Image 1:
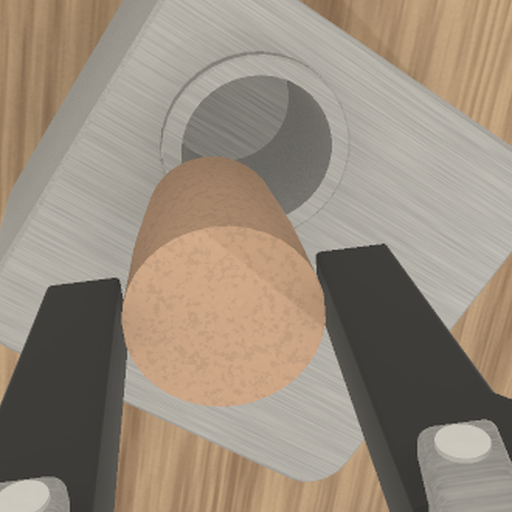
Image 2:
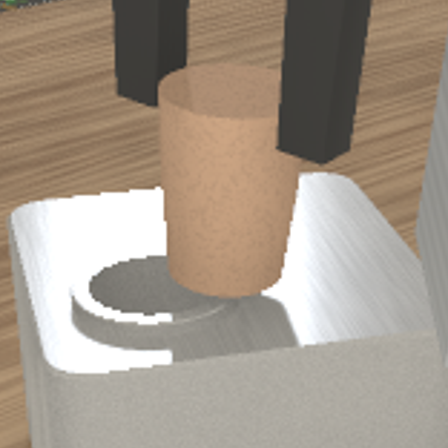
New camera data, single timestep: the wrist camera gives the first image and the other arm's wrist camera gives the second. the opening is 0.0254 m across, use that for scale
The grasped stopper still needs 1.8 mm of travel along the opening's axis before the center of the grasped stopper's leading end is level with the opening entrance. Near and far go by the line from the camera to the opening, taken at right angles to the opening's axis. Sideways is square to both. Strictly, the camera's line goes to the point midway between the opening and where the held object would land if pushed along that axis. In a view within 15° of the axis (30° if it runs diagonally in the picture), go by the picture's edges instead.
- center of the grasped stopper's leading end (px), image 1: (211, 217)
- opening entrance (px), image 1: (257, 151)
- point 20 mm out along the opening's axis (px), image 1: (281, 191)
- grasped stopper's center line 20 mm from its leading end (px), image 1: (218, 268)
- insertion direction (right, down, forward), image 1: [-0.14, -0.38, 0.92]
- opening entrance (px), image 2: (155, 284)
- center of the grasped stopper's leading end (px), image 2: (225, 269)
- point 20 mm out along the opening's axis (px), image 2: (150, 184)
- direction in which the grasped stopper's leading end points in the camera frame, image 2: [-0.06, 0.85, 0.52]
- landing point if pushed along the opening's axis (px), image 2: (225, 277)
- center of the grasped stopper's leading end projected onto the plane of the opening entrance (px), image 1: (210, 214)
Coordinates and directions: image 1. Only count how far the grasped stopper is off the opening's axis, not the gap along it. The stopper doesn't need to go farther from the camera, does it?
No, it doesn't.
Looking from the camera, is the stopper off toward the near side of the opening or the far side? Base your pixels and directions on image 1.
Far side
